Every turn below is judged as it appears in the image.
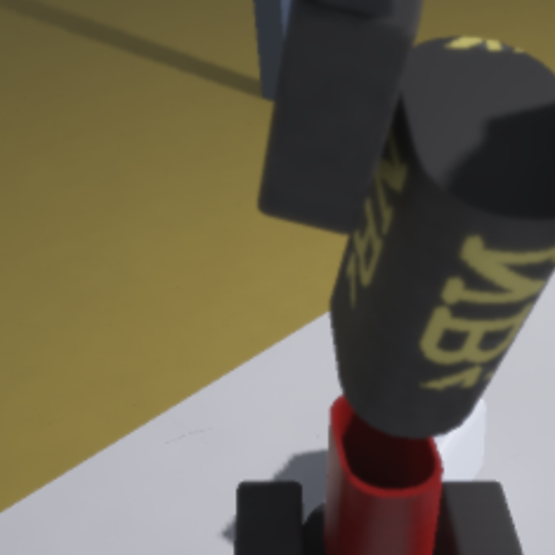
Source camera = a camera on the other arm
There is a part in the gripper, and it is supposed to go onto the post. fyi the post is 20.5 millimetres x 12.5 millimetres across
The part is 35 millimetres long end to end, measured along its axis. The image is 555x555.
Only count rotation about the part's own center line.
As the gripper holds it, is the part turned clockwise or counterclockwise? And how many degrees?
Counterclockwise, 16°
